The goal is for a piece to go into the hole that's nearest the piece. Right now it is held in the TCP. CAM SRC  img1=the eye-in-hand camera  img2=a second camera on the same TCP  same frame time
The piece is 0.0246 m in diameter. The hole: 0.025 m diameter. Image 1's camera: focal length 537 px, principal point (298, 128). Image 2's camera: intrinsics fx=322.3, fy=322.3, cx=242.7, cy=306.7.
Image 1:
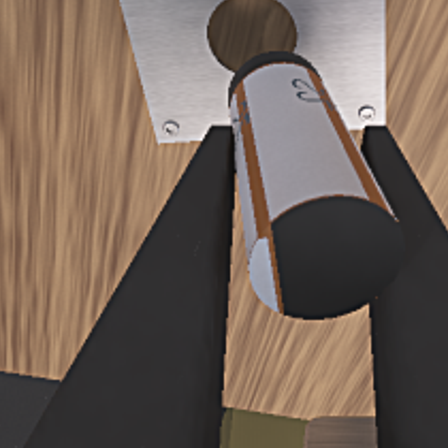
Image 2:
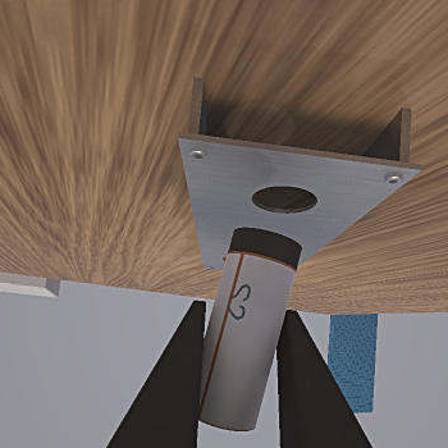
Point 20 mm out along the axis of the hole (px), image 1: (246, 67)
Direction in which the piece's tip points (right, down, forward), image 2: [0.26, -0.96, 0.04]
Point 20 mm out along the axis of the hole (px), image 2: (280, 252)
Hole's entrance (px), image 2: (284, 201)
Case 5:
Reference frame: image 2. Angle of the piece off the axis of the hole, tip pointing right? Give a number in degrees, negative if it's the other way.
10
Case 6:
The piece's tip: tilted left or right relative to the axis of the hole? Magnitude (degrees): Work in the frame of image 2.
Right, 10°
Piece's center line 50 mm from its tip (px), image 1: (313, 214)
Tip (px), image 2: (267, 241)
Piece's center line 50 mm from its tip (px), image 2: (230, 381)
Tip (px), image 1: (276, 96)
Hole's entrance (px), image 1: (252, 36)
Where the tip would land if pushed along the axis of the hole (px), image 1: (278, 65)
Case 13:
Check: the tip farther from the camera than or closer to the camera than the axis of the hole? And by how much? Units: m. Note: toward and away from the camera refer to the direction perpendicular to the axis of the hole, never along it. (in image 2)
Closer, 0.010 m
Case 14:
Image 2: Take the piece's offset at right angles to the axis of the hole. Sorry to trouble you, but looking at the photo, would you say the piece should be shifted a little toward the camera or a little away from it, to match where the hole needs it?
away
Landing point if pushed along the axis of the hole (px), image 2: (271, 188)
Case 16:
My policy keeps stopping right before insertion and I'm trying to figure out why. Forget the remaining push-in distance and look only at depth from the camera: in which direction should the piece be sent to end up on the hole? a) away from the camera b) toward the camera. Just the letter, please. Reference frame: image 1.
b
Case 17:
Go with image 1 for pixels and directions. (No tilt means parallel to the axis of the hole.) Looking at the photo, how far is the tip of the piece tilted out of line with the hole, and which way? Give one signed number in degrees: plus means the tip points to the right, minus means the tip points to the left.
-9°
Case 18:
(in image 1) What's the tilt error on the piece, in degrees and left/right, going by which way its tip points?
9° left
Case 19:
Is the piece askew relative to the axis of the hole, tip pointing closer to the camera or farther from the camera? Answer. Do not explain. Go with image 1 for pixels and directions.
Farther
